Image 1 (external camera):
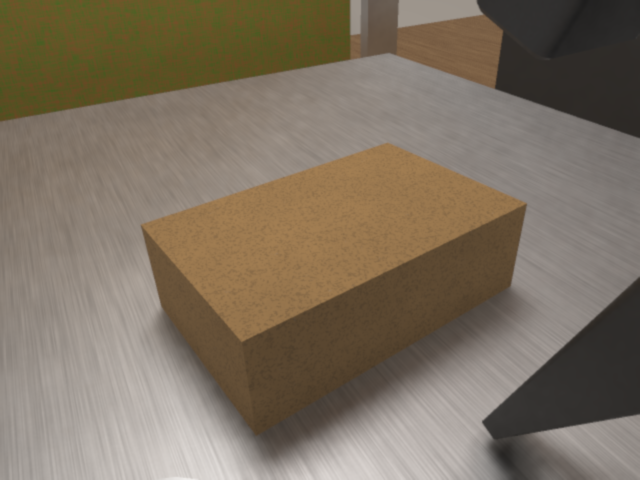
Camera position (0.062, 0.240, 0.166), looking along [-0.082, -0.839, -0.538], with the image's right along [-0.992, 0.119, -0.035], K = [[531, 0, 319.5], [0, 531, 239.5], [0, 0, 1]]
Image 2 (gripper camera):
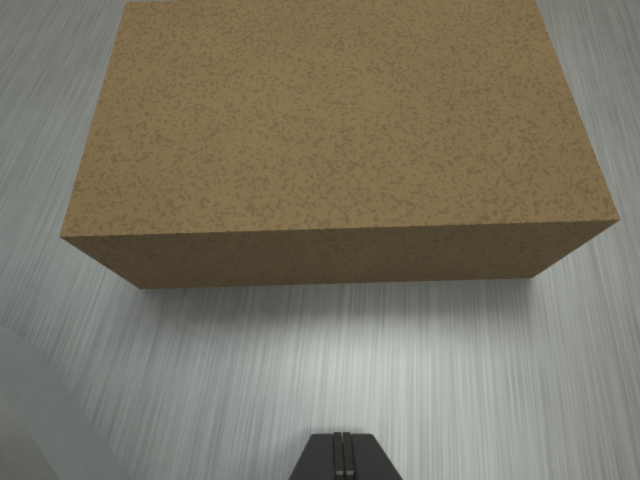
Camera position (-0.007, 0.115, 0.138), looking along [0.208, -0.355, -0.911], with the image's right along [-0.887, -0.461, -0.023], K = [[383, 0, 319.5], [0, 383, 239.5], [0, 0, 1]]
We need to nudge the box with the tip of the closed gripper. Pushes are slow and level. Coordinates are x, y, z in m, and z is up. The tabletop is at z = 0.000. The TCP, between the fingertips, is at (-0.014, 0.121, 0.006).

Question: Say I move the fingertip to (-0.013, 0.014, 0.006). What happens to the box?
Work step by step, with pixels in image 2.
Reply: The push goes from (341, 442) to (457, 177).
In image 2, it goes mostly up.
The center of mass is at (331, 141). Projected to the push's height, it's at (330, 169).
The push's line passes right of the center of mass.
Pushing up, right of the center of mass, turns it counterclockwise.
Answer: It slides, and turns counterclockwise by about 25° (seen from above).

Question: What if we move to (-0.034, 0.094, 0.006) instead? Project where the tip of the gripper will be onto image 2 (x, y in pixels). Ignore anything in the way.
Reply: (436, 392)

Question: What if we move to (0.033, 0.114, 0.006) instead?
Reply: (224, 349)

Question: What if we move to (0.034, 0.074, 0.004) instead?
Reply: (281, 251)
